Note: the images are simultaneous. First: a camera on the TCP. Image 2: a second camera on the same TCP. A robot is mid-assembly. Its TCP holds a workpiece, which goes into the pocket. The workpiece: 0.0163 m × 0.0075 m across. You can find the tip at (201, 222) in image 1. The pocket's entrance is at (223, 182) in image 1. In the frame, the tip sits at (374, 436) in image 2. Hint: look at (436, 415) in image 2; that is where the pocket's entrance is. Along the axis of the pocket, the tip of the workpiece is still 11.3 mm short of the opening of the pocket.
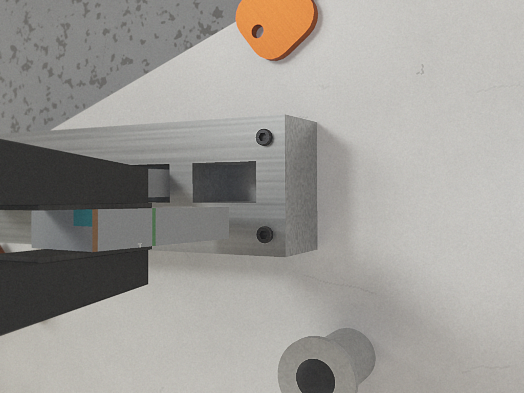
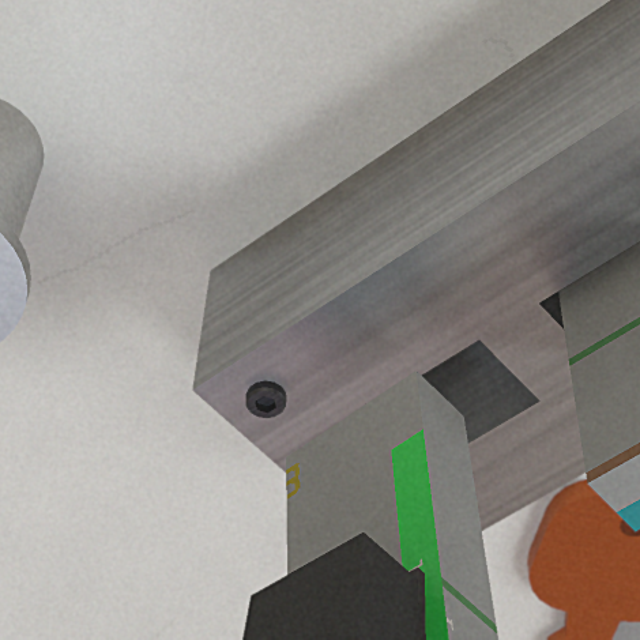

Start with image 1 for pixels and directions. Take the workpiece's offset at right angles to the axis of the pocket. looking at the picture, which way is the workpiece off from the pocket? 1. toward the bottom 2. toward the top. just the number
1

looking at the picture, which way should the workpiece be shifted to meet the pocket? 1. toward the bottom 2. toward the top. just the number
2

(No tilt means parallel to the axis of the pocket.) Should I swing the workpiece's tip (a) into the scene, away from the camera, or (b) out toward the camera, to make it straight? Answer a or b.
a

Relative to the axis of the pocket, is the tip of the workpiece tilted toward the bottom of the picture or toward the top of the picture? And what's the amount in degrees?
1° down

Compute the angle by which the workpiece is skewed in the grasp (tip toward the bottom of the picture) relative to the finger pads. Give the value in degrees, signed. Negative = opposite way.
0

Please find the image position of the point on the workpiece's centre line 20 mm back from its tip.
(146, 224)

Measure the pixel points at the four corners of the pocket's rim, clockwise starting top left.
(192, 163), (256, 161), (256, 203), (192, 202)

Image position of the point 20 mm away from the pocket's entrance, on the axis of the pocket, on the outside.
(178, 182)

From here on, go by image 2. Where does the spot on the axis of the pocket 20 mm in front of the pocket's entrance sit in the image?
(442, 557)

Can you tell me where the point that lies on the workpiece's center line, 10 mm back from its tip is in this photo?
(380, 509)

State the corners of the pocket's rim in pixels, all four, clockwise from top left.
(333, 428), (479, 339), (540, 401), (395, 486)

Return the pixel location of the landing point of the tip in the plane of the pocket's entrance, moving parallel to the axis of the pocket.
(374, 361)

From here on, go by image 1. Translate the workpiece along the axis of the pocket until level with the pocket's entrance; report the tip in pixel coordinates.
(225, 219)
